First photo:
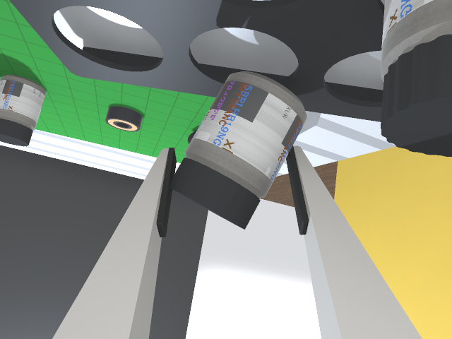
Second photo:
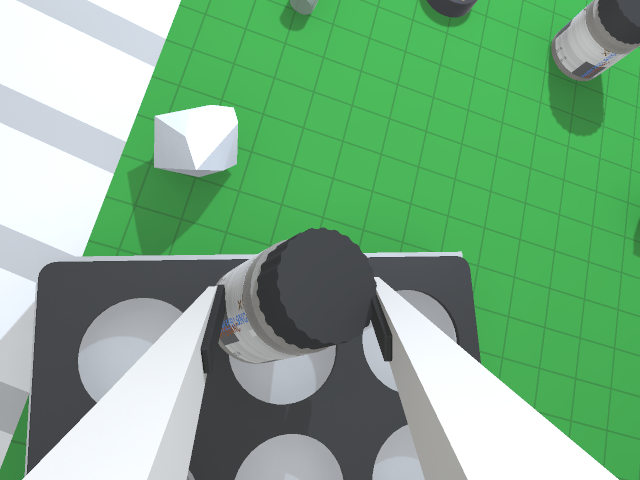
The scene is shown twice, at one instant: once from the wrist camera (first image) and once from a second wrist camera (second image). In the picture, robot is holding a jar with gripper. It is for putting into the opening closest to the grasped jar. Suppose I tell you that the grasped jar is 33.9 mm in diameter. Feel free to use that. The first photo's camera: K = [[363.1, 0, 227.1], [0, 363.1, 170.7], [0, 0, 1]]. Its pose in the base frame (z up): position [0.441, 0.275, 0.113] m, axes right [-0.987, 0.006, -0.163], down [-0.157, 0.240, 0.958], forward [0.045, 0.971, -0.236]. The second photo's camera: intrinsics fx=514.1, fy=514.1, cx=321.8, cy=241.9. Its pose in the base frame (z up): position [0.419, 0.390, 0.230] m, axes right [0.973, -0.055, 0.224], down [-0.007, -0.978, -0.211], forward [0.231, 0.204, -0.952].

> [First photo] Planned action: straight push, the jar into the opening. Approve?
Not yet. Tilt the jar's tail end 19 degrees right and 5 degrees closer to the camera, pivoting on its leading end. Shift the jar 11.3 mm left and 11.7 mm closer to the camera. Then push it straight in.
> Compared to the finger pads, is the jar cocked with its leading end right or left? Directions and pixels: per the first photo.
right
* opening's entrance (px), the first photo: [242, 62]
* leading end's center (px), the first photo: [268, 95]
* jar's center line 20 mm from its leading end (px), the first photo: [243, 140]
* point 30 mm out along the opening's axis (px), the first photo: [229, 141]
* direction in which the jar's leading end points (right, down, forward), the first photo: [0.48, -0.87, 0.13]
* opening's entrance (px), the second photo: [284, 347]
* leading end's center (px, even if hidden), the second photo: [253, 314]
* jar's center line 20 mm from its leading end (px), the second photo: [279, 303]
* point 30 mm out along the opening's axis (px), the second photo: [299, 346]
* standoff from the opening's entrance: 5.3 mm
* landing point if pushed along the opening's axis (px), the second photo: [251, 315]
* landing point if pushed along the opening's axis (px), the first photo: [270, 83]
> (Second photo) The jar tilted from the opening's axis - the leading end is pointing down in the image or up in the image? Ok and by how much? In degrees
6 degrees down
